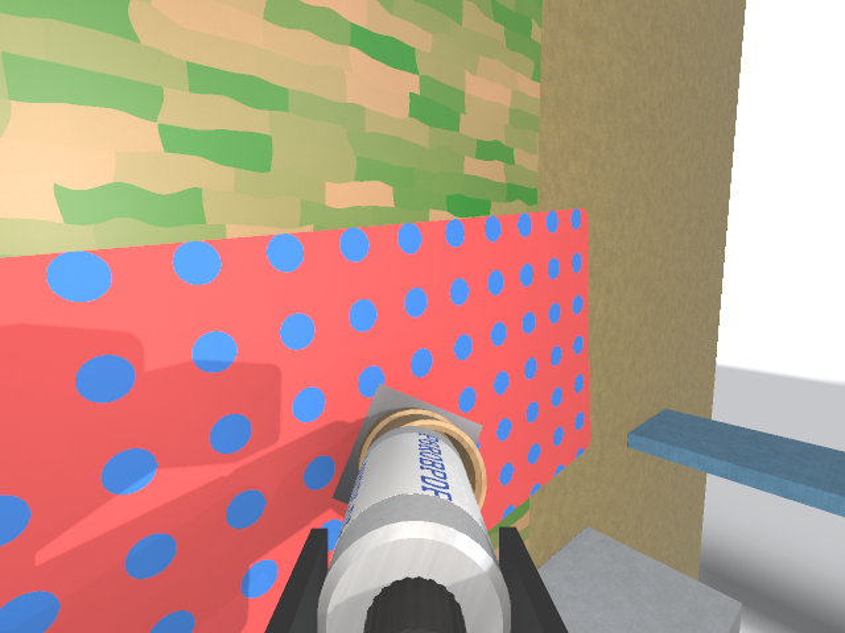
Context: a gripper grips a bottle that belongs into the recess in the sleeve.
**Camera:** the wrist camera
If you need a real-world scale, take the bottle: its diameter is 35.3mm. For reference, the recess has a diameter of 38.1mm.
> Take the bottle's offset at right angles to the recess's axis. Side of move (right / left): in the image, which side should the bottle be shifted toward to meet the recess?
Right
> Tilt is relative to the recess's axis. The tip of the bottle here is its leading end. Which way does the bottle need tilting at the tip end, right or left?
Left
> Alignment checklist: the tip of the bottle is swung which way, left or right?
right
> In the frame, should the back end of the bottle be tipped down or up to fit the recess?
up
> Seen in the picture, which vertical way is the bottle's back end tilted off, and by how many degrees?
Down, 9°
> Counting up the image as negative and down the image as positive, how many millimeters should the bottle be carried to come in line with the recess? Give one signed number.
+5.5 mm
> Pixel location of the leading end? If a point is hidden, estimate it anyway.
(412, 476)
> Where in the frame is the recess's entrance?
(427, 482)
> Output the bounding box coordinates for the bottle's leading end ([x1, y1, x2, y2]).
[365, 430, 458, 522]
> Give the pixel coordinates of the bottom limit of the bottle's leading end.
(411, 522)
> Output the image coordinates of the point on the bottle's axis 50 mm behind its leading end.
(413, 567)
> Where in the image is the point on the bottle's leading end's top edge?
(412, 430)
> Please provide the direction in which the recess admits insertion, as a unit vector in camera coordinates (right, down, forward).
[-0.16, 0.16, 0.97]
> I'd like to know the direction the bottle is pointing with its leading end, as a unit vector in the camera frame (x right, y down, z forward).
[-0.01, 0.00, 1.00]
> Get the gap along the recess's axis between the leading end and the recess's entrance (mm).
14.0 mm
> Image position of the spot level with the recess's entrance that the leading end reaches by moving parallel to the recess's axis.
(406, 467)
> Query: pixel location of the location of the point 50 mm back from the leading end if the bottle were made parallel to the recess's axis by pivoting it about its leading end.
(445, 527)
